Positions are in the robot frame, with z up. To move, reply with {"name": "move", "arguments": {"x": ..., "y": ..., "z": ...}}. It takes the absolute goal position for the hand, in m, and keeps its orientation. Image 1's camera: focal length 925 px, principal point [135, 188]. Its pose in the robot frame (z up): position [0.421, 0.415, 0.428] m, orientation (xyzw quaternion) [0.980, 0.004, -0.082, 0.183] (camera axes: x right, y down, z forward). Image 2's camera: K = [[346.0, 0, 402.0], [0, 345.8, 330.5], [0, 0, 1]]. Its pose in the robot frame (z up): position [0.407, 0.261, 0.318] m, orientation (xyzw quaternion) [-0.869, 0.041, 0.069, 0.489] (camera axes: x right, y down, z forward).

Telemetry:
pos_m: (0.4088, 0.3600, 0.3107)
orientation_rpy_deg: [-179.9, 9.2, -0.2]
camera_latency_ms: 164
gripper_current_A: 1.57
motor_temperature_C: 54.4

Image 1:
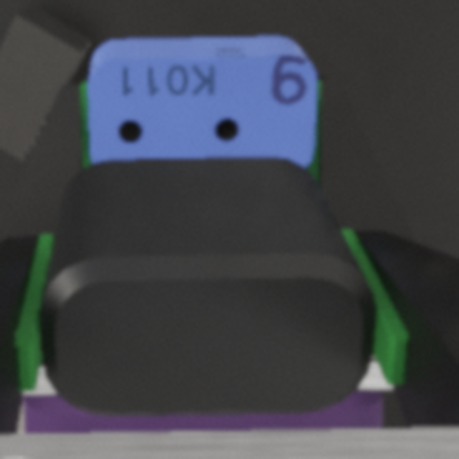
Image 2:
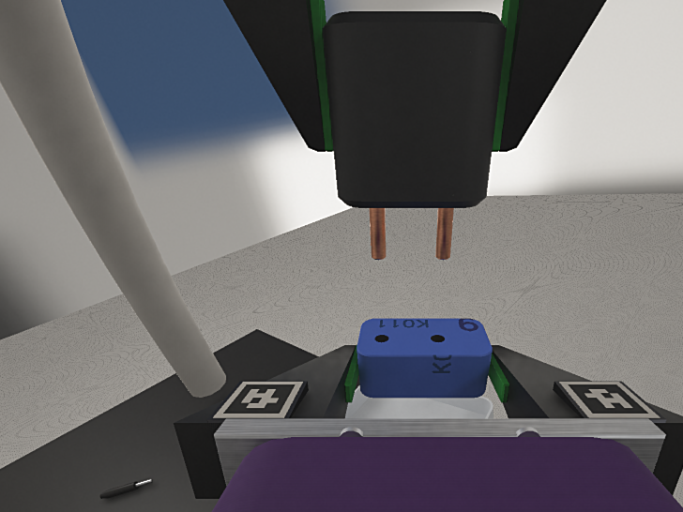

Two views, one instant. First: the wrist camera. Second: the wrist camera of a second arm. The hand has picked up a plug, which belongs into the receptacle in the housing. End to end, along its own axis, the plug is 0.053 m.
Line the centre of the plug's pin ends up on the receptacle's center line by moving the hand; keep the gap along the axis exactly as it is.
{"name": "move", "arguments": {"x": 0.4088, "y": 0.3600, "z": 0.3107}}
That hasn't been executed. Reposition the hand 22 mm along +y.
{"name": "move", "arguments": {"x": 0.4088, "y": 0.3820, "z": 0.3107}}
